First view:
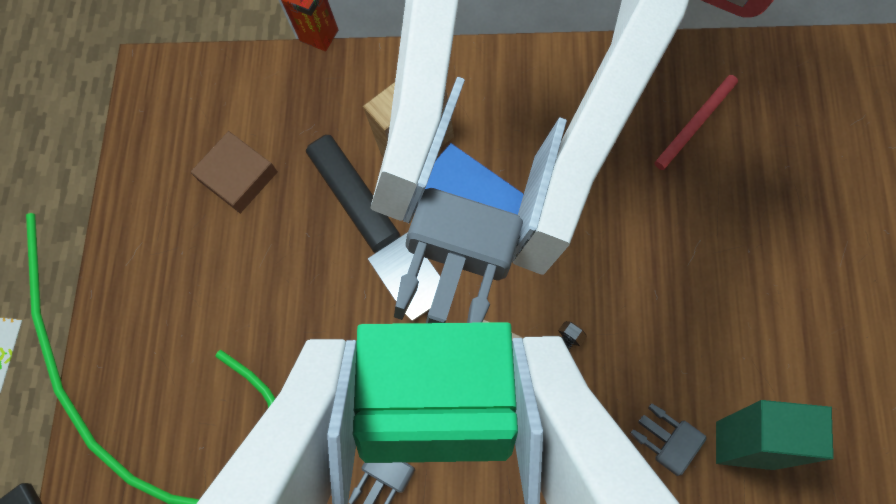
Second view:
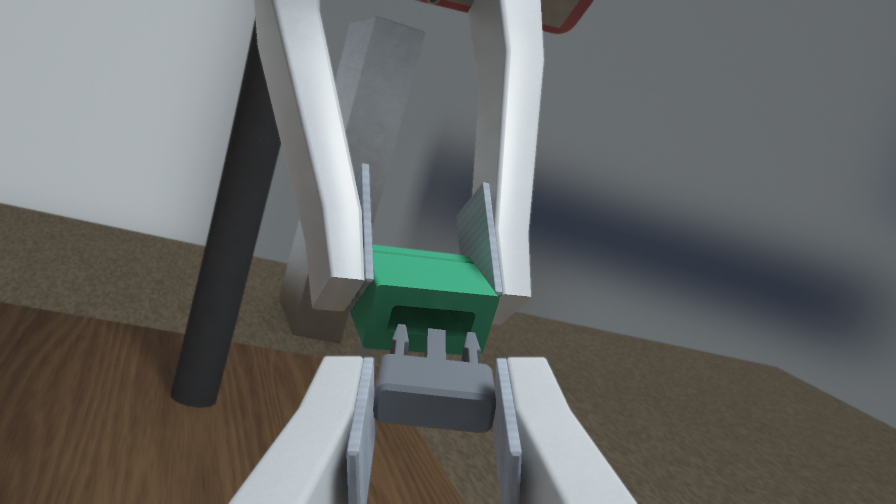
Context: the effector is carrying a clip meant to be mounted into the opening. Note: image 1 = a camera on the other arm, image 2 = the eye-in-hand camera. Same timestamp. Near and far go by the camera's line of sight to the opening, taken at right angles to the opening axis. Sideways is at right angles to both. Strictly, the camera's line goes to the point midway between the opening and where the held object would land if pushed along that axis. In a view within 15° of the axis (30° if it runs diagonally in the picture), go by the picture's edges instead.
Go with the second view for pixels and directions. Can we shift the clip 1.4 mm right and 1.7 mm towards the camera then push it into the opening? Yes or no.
No. Swing the clip's rear end 12° right and 12° away from the camera, pivoting on its leading end. Twist it 7° clockwise, as seen from its rear end. Then make that move, and push it straight in.
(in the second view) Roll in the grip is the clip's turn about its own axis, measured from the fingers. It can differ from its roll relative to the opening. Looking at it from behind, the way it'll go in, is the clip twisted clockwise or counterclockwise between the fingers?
clockwise
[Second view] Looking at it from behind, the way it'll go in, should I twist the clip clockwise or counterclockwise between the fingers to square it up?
counterclockwise
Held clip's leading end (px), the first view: (434, 324)
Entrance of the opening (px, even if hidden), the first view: (434, 340)
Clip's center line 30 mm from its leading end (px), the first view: (470, 213)
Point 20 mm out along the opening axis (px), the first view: (433, 260)
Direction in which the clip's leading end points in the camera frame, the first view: [-0.28, 0.84, -0.47]
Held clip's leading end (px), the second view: (434, 340)
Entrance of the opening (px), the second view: (432, 321)
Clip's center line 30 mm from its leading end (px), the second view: (434, 407)
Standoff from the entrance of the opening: 4.8 mm
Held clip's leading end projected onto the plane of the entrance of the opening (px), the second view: (429, 329)
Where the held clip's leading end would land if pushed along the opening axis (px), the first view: (434, 345)
